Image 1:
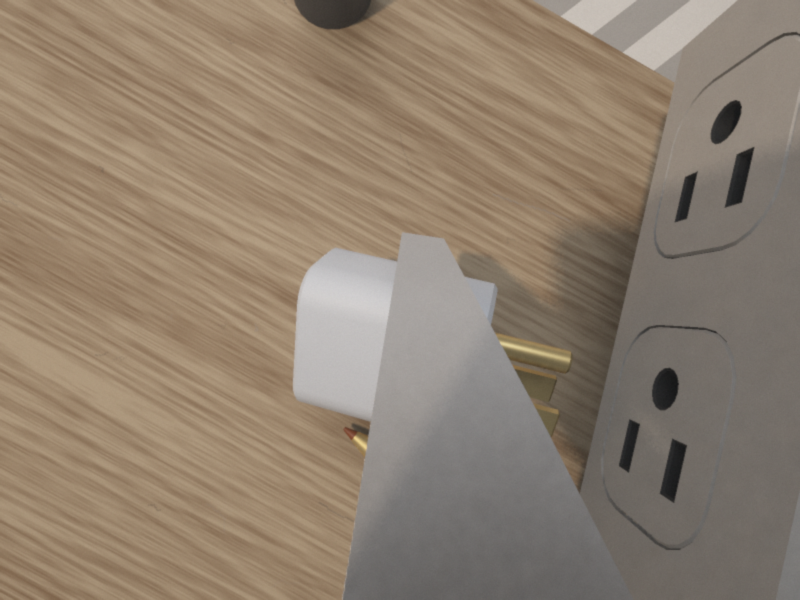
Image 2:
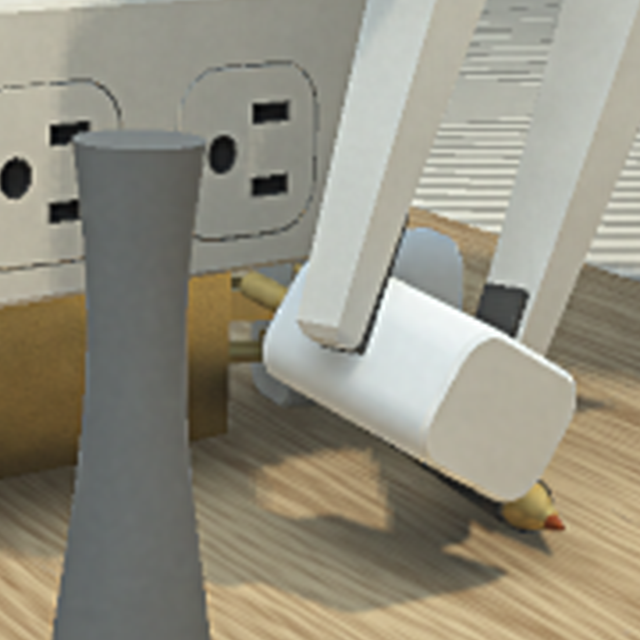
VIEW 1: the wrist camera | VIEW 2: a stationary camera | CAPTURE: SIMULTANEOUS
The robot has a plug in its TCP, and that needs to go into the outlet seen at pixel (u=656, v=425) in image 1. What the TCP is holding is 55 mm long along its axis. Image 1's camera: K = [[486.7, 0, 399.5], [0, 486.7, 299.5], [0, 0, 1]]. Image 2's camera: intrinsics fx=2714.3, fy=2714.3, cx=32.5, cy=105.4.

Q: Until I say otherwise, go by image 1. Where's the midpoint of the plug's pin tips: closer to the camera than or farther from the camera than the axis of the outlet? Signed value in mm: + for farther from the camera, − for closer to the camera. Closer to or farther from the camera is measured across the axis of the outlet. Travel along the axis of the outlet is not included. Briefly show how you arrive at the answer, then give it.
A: Image 1: tip at [561, 386], outlet at [656, 425]
Image 2: tip at [269, 294], outlet at [248, 151]
Let g be the gap along the axis, d the offset away from image 1's camera, and s the offset downward in image 1
s ≈ -2.7 mm
In image 1 it looks 18.0 mm out along the axis: 0.86 g + 0.52 d + 0.01 s = 18.0
In image 2 it looks 23.1 mm across the axis (down is positive): 0.95 d - 0.31 s = 23.1
Solving: g = 6.8 mm, d = 23.4 mm
Answer: 23.4
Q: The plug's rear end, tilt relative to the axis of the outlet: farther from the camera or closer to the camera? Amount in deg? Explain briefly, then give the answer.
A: If it were straight, the plug would be seen about 68° from end-on
It's seen about 79° from end-on
Its rear end leans 79 - 68 = 11° farther from the camera, so its tip points closer to the camera
Answer: 11° farther
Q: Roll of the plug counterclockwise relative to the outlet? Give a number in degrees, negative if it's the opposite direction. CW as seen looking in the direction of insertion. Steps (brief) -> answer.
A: Across its tip, its midline runs from [550, 417] to [573, 353]
Matched to the outlet, that would run from [552, 425] to [570, 348]
So it's rolled about 28° clockwise
Answer: -28
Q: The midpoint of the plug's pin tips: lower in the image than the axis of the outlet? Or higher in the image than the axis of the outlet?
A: higher
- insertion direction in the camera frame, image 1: [0.97, 0.24, 0.03]
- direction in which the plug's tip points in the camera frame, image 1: [0.96, 0.23, -0.16]
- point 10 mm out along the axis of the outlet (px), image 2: [288, 159]
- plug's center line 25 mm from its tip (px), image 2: [371, 349]
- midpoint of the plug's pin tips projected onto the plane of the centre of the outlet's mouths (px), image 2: [241, 287]
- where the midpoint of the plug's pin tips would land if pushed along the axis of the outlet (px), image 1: [593, 394]
